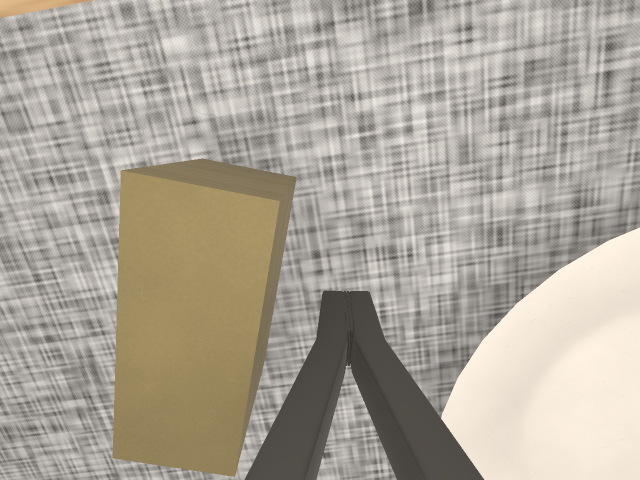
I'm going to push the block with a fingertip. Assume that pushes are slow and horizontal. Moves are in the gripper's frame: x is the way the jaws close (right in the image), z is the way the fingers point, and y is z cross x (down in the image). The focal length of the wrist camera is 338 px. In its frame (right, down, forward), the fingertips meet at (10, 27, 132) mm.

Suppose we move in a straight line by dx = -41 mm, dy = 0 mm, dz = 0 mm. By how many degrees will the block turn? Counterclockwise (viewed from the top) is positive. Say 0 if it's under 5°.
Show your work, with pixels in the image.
The push goes from (345, 308) to (240, 306).
In the image, it goes mostly left.
The center of mass is at (216, 299). Projected to the push's height, it's at (226, 284).
The push's line passes below the center of mass.
Pushing left, below the center of mass, turns it clockwise.
Answer: -32
